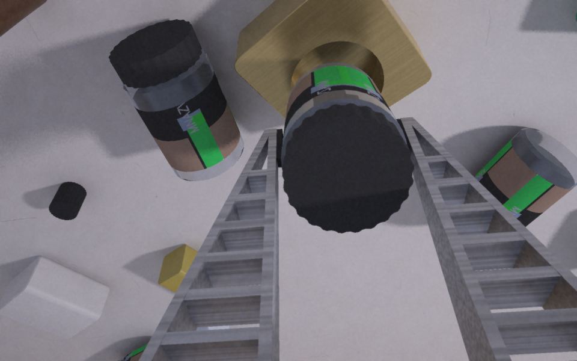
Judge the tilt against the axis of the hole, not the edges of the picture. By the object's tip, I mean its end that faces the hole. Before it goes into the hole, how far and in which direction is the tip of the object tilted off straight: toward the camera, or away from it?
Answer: 17° away from the camera

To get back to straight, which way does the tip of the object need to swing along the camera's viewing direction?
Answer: Toward the camera

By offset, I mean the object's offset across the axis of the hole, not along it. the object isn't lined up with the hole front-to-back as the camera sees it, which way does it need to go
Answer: forward, toward the camera

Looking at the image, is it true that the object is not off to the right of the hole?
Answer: Yes
